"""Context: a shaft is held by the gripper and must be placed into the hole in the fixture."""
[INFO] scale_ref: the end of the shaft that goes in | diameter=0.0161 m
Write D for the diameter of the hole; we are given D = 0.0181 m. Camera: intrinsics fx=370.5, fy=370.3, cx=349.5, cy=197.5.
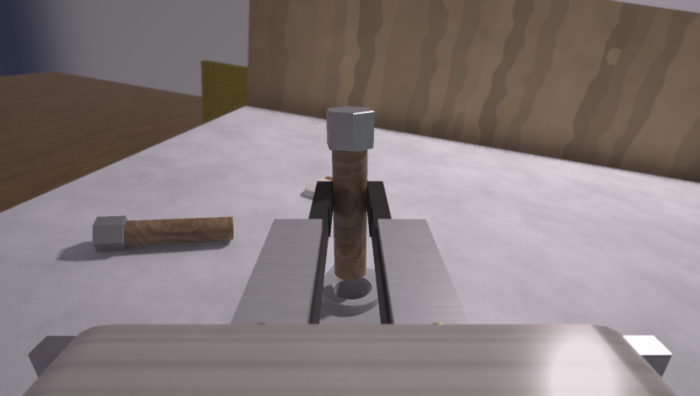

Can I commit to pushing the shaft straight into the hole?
Yes. It's lined up and straight, so guide it straight in.
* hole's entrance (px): [351, 286]
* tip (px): [350, 271]
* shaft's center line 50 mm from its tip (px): [349, 177]
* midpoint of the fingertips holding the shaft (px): [349, 193]
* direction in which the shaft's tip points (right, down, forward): [0.00, 0.93, 0.36]
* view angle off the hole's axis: 55°
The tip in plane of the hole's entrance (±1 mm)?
no
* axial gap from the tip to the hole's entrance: 9 mm
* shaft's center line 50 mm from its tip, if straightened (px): [350, 177]
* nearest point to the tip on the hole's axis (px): [351, 271]
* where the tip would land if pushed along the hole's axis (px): [350, 286]
